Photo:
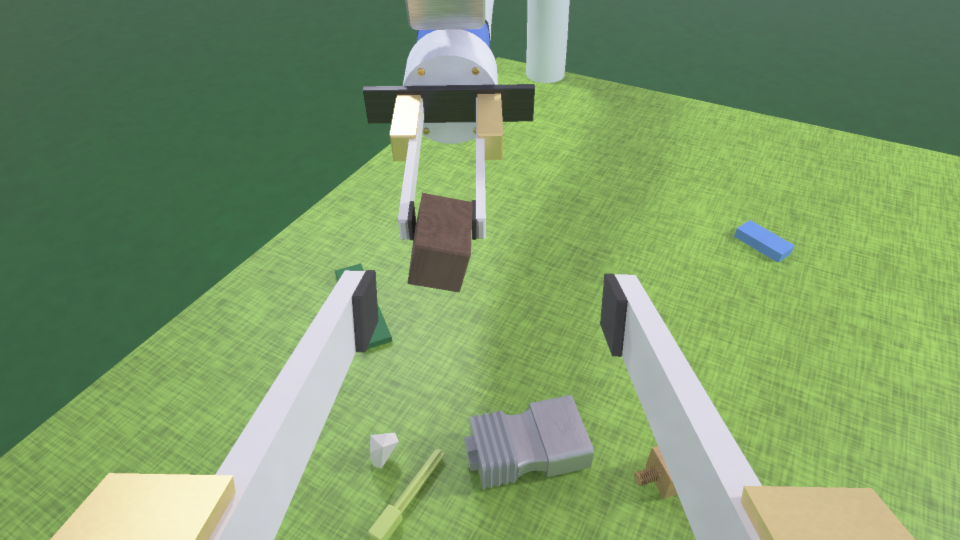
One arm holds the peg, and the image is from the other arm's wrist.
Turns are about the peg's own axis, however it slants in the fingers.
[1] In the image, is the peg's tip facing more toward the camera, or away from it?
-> Toward
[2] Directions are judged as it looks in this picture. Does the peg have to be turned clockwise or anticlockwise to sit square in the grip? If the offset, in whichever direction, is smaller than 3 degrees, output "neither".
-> Anticlockwise
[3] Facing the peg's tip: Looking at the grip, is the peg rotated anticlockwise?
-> No
